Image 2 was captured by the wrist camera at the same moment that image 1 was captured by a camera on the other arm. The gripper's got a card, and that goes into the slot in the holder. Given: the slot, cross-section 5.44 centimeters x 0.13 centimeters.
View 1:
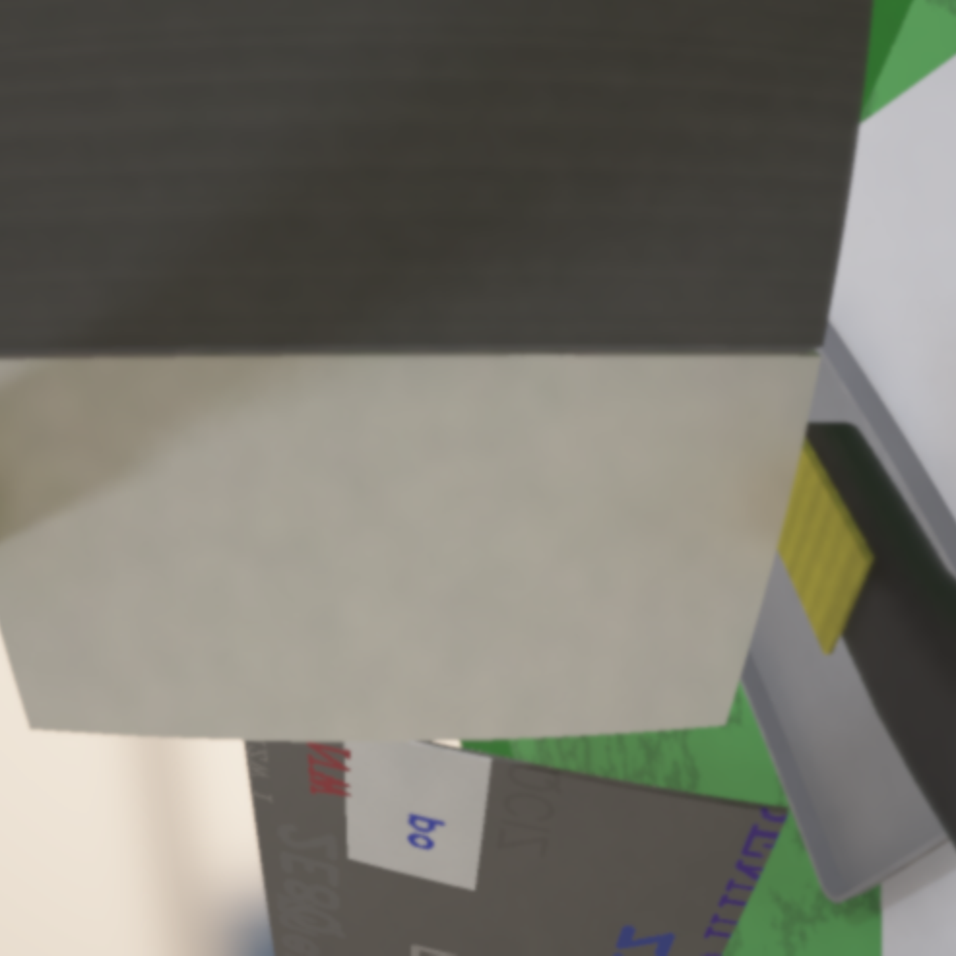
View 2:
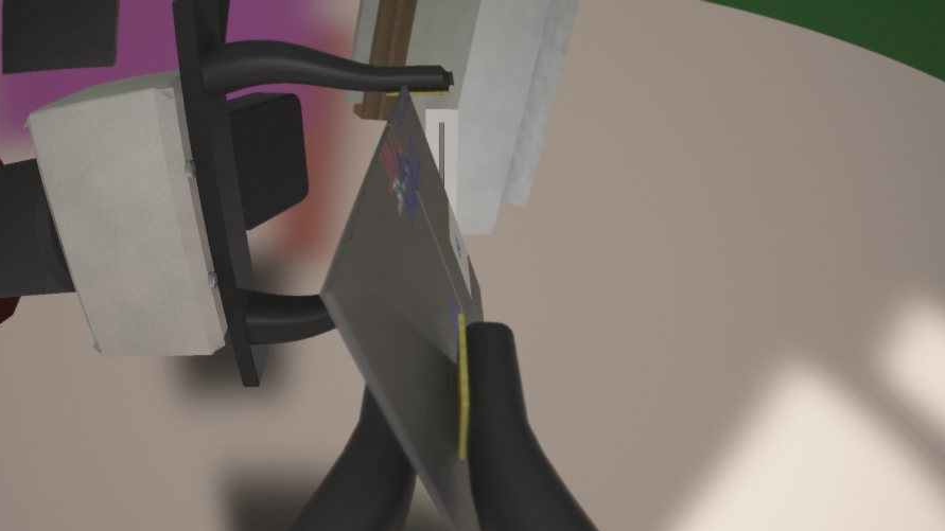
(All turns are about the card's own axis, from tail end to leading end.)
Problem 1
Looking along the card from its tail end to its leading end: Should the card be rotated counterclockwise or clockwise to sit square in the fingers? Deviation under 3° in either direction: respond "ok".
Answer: clockwise
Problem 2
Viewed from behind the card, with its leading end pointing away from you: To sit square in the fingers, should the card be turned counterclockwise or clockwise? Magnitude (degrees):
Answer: clockwise, 19.1°
